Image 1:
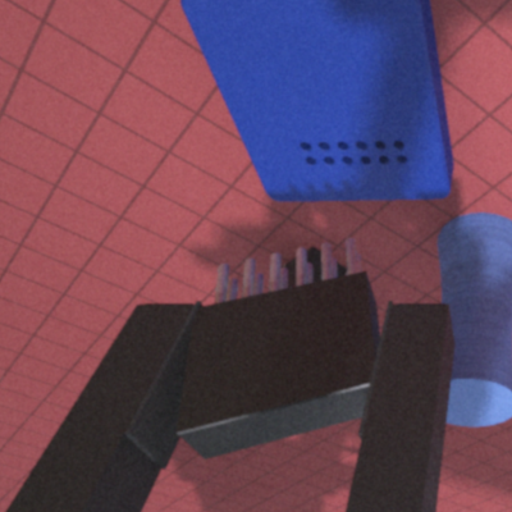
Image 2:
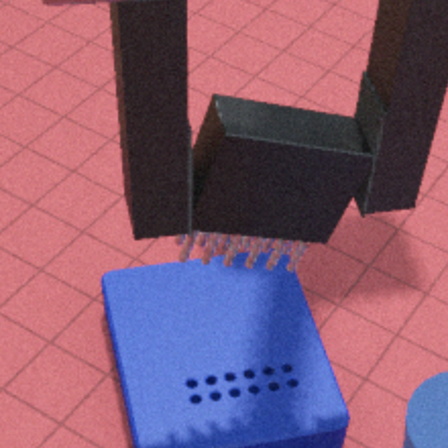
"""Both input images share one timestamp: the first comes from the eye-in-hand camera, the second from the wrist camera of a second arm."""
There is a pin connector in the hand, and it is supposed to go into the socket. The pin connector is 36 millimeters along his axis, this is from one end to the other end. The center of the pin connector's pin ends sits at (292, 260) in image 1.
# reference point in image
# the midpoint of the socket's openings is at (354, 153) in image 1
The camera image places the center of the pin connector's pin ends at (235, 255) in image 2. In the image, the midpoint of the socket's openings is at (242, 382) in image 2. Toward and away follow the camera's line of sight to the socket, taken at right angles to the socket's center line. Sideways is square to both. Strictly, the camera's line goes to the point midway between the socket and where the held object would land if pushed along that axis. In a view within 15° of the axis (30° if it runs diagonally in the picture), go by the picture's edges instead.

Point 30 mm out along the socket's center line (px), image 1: (324, 233)
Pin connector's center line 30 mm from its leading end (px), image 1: (290, 389)
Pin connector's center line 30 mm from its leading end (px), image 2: (285, 149)
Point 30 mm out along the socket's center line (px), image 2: (248, 304)
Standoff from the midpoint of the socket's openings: 42.0 mm
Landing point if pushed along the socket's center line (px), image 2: (228, 372)
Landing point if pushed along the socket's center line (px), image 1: (341, 142)
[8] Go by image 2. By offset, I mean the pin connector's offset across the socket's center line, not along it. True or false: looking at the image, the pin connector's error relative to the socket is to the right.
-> False
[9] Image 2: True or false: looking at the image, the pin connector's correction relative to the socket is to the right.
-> True
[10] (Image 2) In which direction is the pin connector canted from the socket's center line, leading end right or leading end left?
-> Left
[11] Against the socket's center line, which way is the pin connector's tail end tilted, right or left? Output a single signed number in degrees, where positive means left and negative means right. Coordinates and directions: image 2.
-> -16.4
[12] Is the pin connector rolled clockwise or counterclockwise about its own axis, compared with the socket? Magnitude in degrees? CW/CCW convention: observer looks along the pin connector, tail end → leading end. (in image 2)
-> Clockwise, 1.3 degrees
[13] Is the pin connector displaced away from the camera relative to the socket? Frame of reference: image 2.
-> Yes
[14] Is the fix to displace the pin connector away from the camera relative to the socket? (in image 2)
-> No
